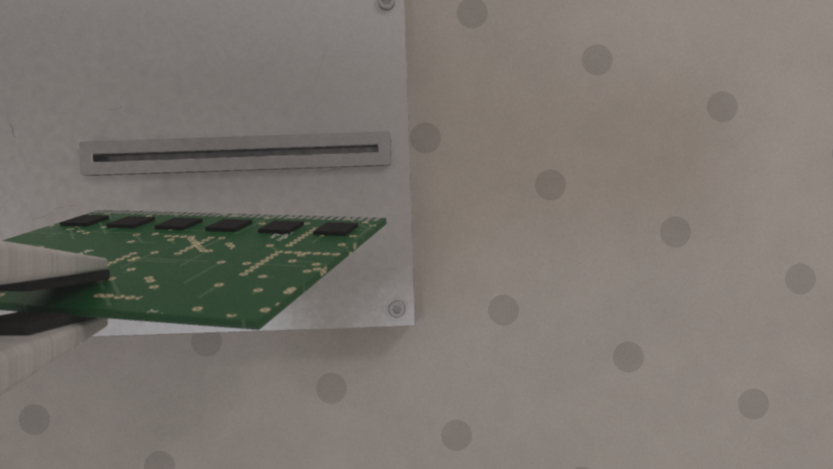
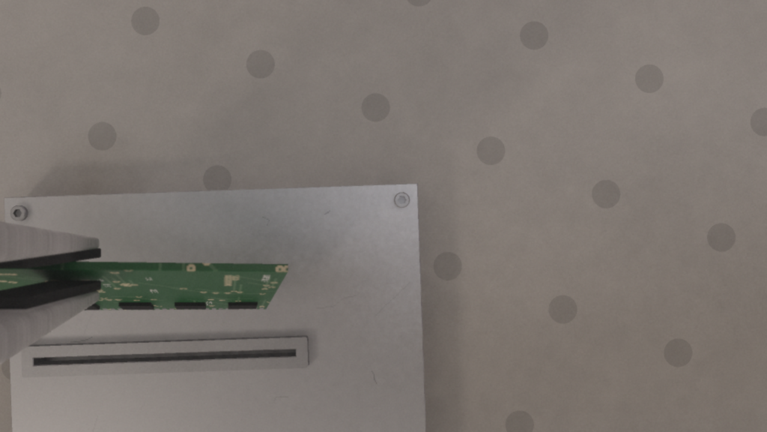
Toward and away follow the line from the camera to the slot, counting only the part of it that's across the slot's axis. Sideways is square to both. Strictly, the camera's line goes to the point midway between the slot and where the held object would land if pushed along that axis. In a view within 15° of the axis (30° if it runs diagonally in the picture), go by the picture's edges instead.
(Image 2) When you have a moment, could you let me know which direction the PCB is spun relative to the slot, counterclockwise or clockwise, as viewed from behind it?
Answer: Clockwise

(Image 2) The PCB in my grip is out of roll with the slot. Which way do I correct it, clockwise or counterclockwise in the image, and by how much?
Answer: Counterclockwise, by 2°.

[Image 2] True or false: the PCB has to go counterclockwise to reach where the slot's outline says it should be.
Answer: True.

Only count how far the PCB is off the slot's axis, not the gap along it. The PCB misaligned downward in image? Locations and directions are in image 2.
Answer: No

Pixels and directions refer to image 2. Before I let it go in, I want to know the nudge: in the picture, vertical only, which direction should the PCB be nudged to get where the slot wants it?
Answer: Down

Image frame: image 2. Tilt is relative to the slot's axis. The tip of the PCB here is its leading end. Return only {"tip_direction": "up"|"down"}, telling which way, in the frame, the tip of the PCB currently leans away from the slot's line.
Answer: {"tip_direction": "down"}

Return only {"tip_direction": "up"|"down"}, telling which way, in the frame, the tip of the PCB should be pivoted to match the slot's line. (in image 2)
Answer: {"tip_direction": "up"}

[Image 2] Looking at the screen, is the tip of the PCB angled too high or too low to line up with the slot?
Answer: Too low

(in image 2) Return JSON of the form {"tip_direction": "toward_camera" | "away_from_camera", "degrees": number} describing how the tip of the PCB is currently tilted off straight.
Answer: {"tip_direction": "away_from_camera", "degrees": 20}

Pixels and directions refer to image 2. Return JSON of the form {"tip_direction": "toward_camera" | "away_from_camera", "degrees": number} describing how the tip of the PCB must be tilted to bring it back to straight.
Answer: {"tip_direction": "toward_camera", "degrees": 20}
